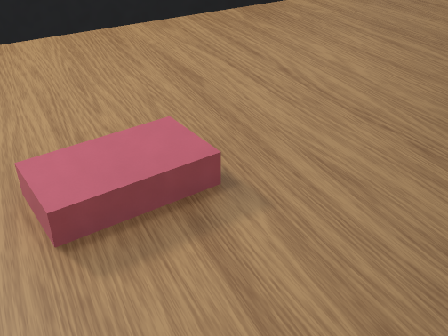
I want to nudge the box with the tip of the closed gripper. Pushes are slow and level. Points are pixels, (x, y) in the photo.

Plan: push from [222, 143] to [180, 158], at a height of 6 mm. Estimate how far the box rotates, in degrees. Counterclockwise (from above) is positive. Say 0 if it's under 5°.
0

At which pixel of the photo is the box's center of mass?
[119, 173]
